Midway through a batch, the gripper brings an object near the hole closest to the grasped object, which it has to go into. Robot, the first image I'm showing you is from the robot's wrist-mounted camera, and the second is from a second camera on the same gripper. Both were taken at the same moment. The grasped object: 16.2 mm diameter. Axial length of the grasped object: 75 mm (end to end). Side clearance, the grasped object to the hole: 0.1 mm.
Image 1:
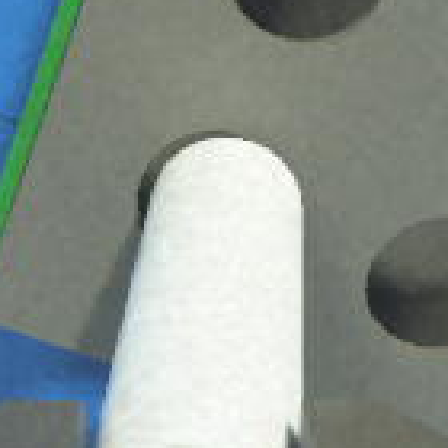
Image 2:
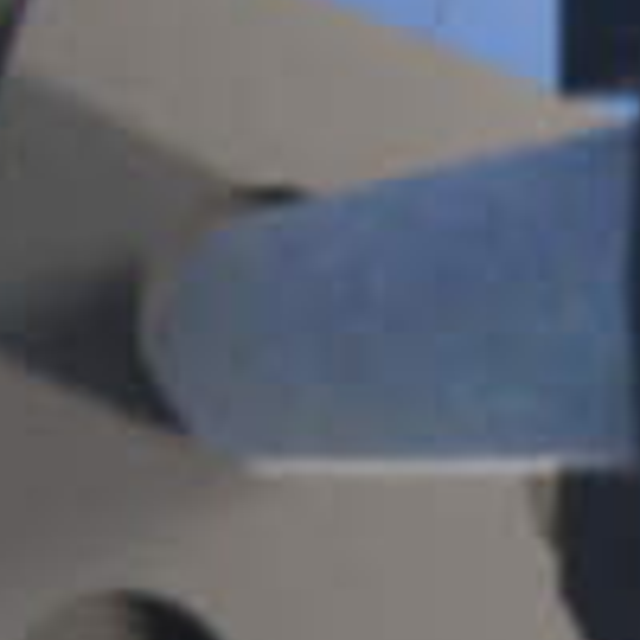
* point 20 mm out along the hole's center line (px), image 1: (213, 269)
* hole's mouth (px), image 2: (266, 316)
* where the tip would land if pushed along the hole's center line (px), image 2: (268, 339)
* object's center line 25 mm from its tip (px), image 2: (418, 323)
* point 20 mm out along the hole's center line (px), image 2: (373, 319)
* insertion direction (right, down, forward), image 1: [0.00, -0.45, 0.89]
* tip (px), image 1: (225, 212)
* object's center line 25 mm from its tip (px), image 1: (216, 296)
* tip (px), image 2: (281, 339)
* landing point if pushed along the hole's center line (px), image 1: (225, 205)
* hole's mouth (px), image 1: (212, 206)
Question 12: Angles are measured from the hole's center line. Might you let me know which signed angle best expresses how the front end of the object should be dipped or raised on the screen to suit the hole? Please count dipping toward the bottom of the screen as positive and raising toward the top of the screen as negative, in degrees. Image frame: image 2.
-3°
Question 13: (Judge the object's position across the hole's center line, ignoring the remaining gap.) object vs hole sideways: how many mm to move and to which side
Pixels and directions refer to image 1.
1.4 mm, left
